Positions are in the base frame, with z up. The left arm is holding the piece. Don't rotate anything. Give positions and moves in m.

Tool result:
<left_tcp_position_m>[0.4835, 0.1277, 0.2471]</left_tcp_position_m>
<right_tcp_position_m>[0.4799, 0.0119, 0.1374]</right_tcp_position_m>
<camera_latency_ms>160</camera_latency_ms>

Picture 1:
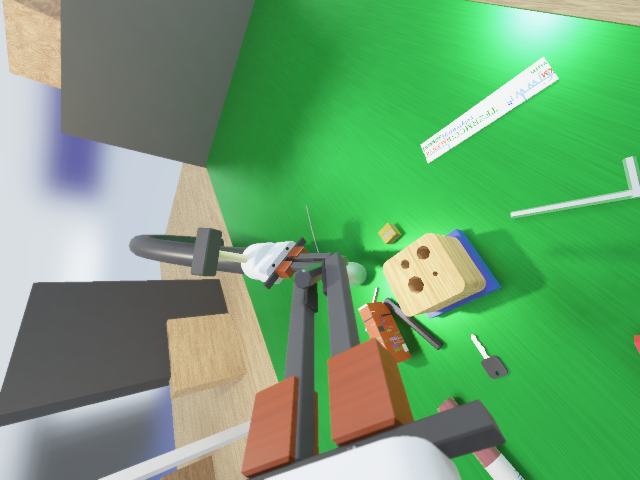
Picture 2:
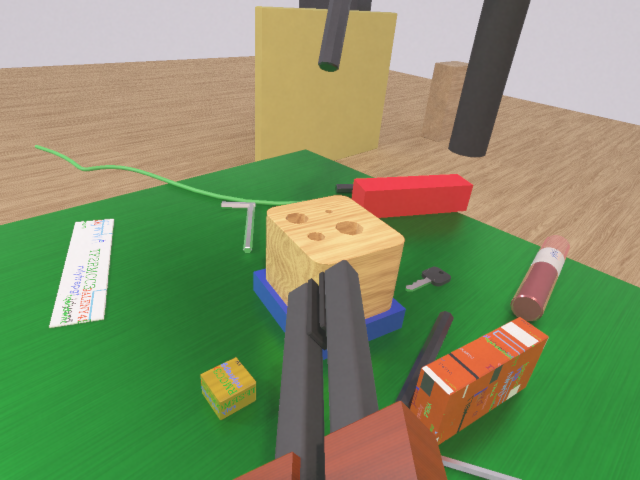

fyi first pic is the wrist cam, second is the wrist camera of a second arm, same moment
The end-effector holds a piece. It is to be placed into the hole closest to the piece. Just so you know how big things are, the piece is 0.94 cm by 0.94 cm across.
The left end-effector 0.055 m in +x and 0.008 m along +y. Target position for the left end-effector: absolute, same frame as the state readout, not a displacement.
[0.5385, 0.1357, 0.2471]

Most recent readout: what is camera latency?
160 ms
